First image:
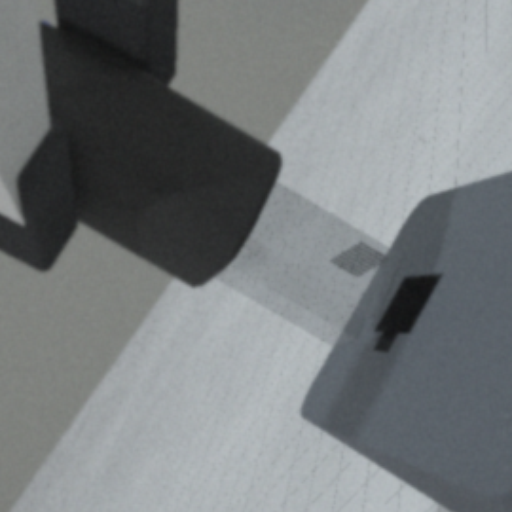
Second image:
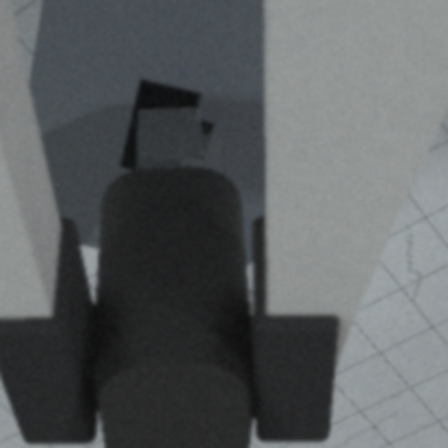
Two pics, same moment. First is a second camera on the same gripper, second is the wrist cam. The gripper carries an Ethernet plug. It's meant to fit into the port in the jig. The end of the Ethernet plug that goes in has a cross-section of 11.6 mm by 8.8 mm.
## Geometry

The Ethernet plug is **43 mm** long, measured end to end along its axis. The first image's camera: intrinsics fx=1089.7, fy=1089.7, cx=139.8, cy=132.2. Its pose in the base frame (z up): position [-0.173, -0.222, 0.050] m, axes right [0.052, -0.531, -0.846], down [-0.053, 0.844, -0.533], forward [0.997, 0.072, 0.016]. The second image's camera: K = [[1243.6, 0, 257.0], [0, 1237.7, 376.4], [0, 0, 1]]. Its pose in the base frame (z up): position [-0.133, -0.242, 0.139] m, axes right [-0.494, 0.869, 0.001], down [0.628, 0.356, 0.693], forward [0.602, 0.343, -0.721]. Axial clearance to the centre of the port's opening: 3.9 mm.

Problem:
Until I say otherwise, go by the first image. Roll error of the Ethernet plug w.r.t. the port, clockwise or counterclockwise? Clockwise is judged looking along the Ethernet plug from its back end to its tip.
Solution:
Counterclockwise
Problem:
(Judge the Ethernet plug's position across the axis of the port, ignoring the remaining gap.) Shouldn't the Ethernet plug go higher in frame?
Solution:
Yes
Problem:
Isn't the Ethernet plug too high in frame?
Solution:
No
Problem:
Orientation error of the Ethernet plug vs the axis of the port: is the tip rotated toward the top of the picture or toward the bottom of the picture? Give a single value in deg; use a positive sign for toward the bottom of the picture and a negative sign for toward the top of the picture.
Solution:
-1.9
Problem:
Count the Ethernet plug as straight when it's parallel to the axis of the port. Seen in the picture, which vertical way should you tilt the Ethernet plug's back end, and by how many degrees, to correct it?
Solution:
Up, 1.9°
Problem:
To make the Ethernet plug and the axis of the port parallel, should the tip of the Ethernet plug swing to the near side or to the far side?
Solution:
Near side
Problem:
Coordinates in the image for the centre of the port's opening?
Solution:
[406, 303]
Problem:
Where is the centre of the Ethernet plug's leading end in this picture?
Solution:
[366, 297]
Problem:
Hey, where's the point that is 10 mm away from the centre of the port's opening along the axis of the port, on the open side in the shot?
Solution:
[323, 251]
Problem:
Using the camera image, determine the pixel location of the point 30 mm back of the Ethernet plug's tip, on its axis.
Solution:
[112, 149]
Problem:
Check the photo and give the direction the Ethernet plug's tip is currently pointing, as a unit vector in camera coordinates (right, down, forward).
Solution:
[0.86, 0.51, 0.04]
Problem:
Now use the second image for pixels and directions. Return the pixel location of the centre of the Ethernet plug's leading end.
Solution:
[172, 154]
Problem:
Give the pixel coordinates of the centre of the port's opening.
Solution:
[159, 131]
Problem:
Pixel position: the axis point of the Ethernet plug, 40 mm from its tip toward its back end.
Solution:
[175, 400]
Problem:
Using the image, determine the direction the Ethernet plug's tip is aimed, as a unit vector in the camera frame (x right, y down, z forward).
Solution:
[-0.06, -0.66, 0.75]
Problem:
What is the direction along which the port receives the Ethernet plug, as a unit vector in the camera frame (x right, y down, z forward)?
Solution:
[0.00, -0.69, 0.72]
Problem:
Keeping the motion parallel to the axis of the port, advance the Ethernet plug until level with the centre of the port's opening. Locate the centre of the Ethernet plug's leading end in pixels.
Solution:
[174, 135]
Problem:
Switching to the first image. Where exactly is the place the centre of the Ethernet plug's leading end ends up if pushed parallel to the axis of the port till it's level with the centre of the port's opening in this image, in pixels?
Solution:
[398, 318]
